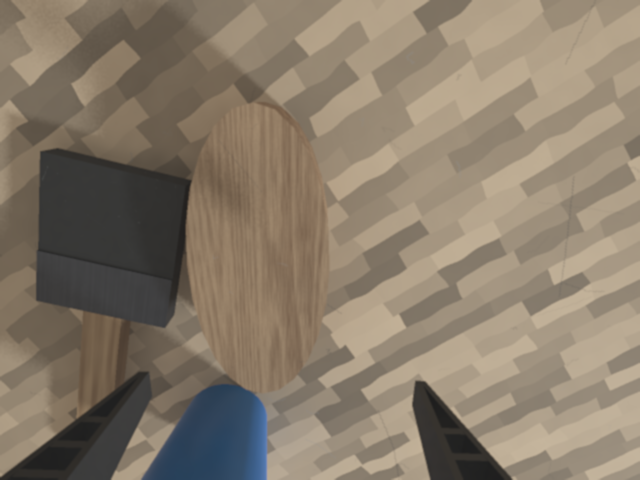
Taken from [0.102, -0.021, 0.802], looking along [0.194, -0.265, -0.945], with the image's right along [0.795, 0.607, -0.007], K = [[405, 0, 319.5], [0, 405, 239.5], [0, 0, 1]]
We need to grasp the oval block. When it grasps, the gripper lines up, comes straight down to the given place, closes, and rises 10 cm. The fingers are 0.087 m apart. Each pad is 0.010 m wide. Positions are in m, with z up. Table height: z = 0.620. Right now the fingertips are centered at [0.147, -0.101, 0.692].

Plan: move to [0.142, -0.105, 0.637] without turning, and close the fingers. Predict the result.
It's held firmly, and lifts cleanly.

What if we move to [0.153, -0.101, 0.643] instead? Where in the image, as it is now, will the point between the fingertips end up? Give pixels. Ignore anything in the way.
[304, 322]

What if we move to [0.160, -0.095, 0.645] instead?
[324, 324]

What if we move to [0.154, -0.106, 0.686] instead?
[292, 396]
